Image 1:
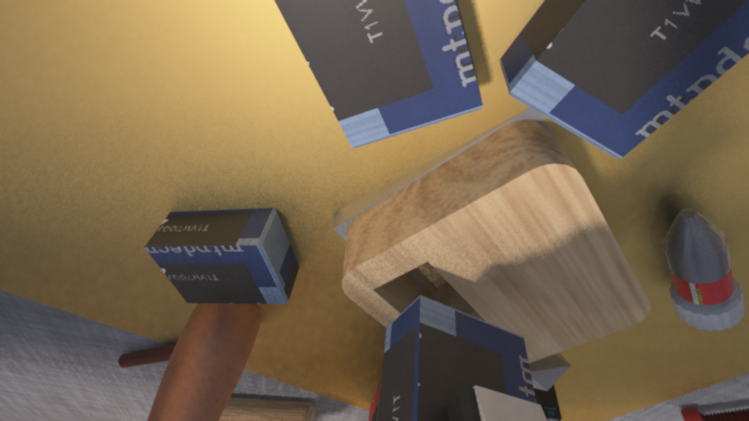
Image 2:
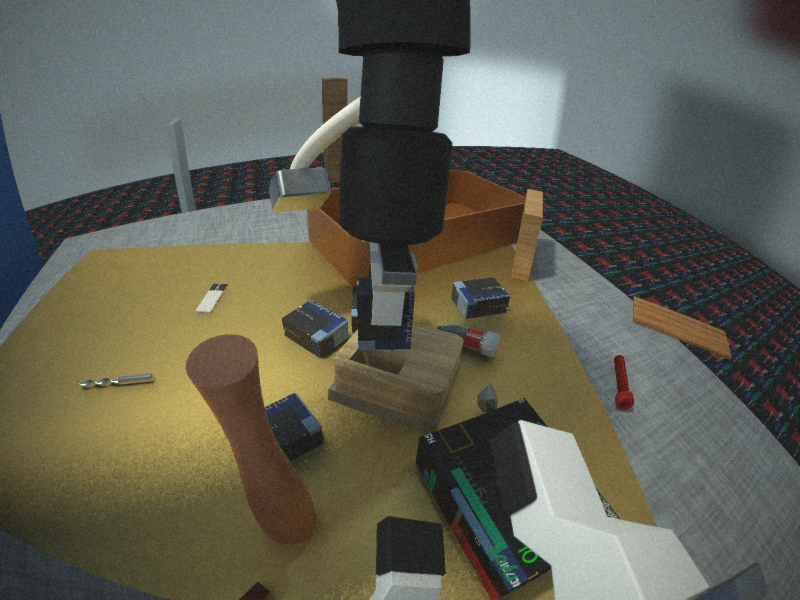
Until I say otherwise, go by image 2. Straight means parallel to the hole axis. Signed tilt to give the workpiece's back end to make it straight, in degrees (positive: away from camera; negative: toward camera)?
+6°

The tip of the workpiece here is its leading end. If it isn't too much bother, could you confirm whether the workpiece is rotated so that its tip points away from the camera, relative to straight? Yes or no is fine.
Yes

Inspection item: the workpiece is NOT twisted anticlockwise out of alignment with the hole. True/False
False

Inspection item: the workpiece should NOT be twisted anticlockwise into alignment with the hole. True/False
True

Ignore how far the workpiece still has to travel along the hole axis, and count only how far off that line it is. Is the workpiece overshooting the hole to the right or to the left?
right

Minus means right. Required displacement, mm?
2 mm

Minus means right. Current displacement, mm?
-2 mm

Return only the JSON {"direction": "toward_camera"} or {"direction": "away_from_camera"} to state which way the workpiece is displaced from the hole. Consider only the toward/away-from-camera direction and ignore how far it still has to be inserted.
{"direction": "away_from_camera"}

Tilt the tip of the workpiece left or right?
Left
